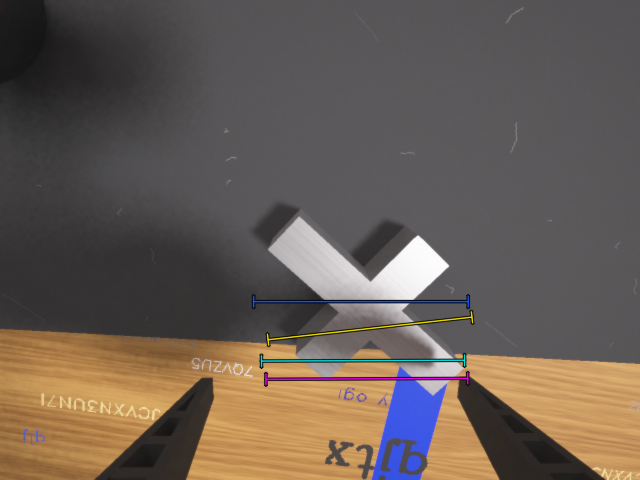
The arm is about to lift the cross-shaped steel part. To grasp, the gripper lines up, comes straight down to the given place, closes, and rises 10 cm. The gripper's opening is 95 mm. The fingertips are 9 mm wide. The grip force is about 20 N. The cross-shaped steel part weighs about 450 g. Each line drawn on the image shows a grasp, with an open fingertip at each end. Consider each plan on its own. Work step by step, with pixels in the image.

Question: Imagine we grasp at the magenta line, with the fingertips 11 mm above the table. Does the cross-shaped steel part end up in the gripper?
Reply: Open fingertips: [265, 379] and [467, 378]
Way in: clear.
The fingers overlap it by 10 mm from their tips.
They meet a corner or a slope.
That's too steep for friction to hold.
Answer: No.

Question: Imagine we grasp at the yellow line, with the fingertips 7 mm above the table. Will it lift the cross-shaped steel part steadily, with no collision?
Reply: Open fingertips: [268, 339] and [471, 317]
Way in: clear.
The fingers overlap it by 13 mm from their tips.
Width at the pads: 63 mm
Once gripped, the pads press on it about 15° from head-on.
Weight: about 450 g
Center of mass: [366, 302], 15 mm horizontally from the middle of where it's gripped
The pads can hold that.
Answer: Yes.
